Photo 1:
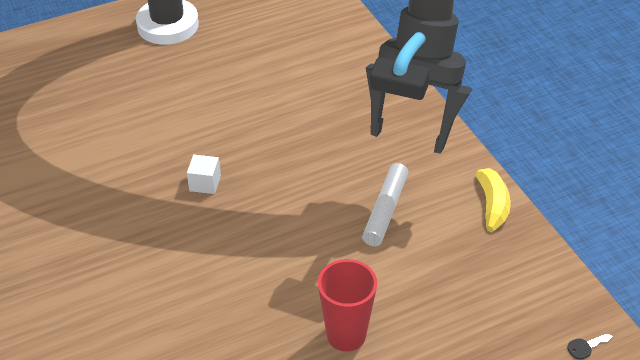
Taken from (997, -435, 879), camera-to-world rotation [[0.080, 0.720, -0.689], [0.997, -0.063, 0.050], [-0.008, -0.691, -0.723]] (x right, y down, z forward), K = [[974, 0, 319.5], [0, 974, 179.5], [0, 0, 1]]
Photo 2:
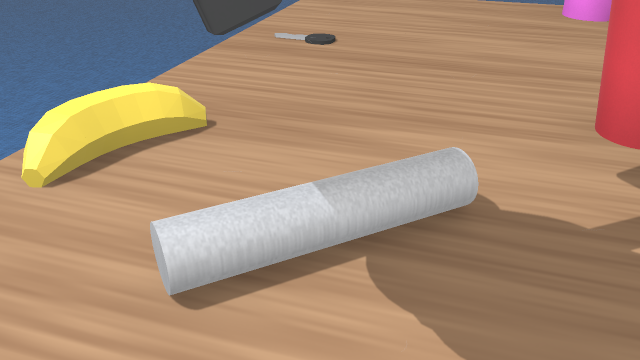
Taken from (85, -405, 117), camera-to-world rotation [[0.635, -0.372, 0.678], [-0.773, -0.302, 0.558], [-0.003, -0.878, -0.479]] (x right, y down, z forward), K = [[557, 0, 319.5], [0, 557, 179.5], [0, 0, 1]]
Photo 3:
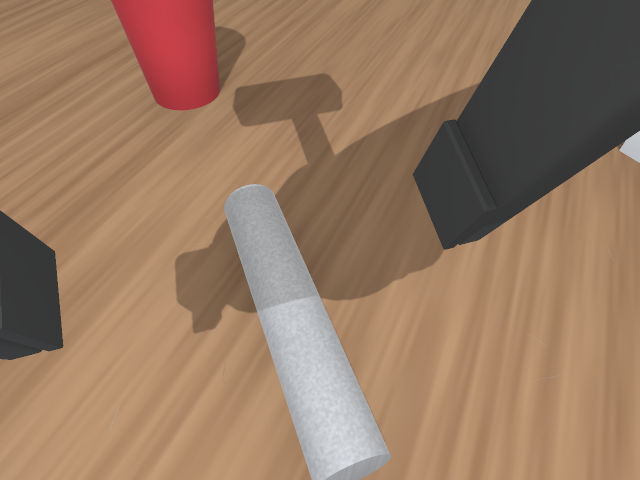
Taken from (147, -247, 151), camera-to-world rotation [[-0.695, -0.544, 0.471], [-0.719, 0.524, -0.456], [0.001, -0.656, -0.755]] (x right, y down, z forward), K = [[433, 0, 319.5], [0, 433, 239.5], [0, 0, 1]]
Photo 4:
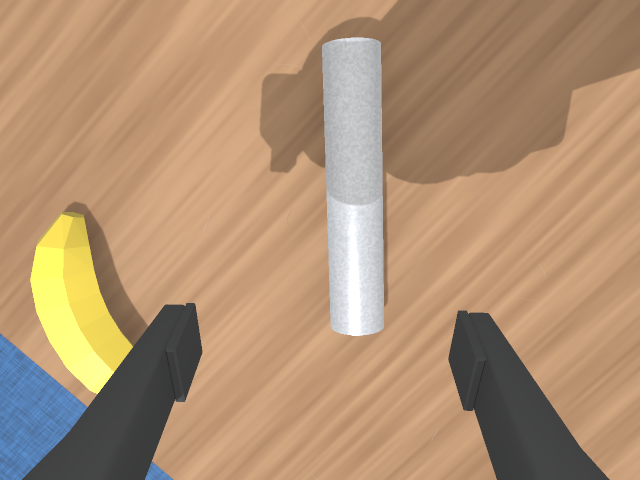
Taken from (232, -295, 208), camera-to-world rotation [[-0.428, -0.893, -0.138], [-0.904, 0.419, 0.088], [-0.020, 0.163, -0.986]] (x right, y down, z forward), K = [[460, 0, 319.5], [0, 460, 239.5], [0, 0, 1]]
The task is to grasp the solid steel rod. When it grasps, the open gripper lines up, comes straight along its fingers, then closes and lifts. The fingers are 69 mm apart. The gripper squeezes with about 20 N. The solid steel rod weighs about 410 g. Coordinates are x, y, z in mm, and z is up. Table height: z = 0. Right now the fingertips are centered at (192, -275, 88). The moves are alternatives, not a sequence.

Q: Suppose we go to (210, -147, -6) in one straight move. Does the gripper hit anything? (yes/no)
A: yes

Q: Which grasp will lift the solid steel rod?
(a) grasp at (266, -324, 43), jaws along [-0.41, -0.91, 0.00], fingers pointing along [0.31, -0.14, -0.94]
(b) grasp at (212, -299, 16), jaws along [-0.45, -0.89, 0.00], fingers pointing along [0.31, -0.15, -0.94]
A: (b)

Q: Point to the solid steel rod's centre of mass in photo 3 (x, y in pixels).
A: (290, 308)
